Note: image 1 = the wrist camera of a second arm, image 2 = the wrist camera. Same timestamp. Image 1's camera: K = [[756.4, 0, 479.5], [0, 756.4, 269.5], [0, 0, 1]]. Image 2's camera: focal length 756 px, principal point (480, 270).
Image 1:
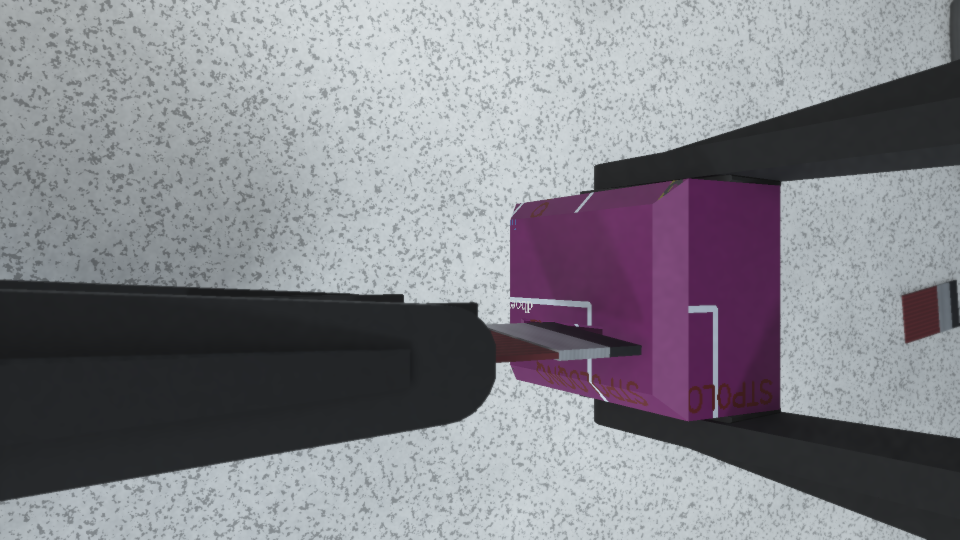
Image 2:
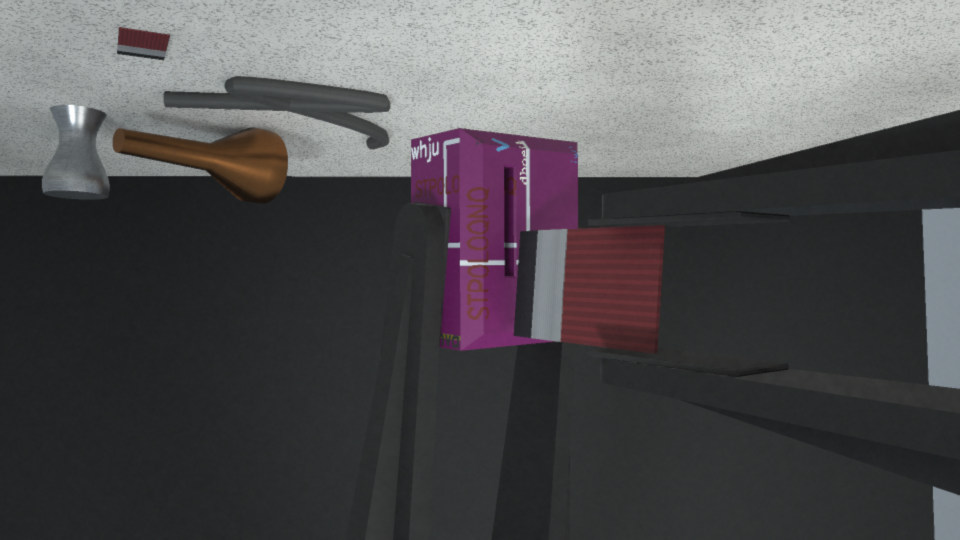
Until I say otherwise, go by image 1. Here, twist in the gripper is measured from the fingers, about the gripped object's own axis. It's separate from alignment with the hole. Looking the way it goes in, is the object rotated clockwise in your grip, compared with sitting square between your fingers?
Yes
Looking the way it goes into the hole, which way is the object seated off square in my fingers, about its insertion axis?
Clockwise
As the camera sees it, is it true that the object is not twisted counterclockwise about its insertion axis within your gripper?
Yes
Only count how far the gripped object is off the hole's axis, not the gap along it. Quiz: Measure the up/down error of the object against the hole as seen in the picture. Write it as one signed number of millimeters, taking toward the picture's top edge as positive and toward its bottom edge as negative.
-0.8 mm
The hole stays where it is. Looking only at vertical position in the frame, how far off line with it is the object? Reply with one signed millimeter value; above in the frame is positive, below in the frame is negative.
-0.8 mm
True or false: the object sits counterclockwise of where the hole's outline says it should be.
False.
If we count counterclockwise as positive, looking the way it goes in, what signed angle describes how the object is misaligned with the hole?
-5°
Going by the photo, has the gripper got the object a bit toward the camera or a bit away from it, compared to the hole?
A bit toward the camera, 9.4 mm.
